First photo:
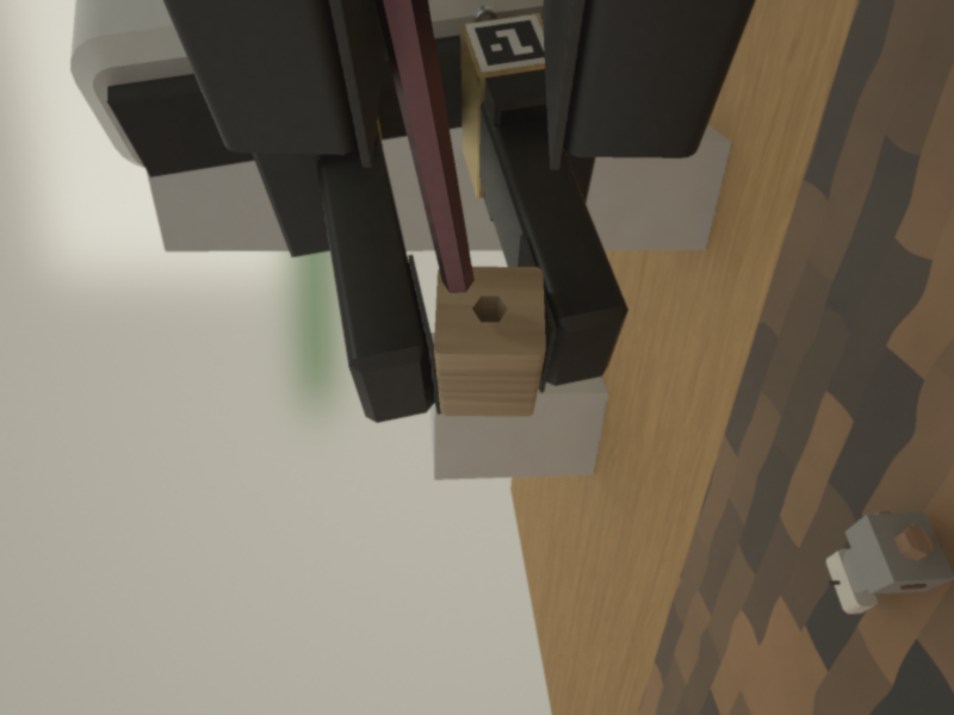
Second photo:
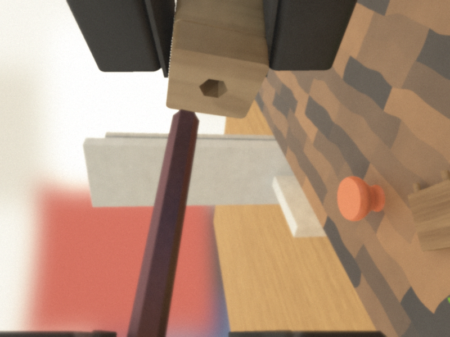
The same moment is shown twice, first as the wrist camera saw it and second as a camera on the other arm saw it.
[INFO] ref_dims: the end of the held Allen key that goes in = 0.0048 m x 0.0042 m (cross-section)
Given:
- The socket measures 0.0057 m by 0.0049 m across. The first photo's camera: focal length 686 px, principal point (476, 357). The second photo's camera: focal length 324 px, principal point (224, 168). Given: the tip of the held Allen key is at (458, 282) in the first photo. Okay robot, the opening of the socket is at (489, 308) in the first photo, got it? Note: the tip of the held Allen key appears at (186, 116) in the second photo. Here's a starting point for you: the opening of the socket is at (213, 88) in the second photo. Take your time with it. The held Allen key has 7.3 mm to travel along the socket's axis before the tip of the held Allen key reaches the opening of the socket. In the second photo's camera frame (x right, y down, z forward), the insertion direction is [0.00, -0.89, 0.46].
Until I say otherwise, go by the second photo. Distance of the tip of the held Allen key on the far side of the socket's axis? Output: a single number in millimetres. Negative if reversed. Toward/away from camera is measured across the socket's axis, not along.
-1
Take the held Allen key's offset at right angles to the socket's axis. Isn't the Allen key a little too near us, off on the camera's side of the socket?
Yes
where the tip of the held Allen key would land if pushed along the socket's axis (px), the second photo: (188, 84)
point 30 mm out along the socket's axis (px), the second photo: (210, 245)
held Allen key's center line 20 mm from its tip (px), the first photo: (439, 189)
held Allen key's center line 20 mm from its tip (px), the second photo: (166, 224)
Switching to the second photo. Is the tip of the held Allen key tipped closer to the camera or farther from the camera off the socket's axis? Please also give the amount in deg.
1° farther
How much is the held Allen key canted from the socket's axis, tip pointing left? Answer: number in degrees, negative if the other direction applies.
-5
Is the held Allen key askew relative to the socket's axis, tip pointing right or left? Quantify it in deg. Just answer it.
5° right
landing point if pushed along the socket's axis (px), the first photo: (459, 308)
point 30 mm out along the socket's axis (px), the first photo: (494, 174)
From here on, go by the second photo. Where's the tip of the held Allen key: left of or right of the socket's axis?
left
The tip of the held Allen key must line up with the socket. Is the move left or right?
right
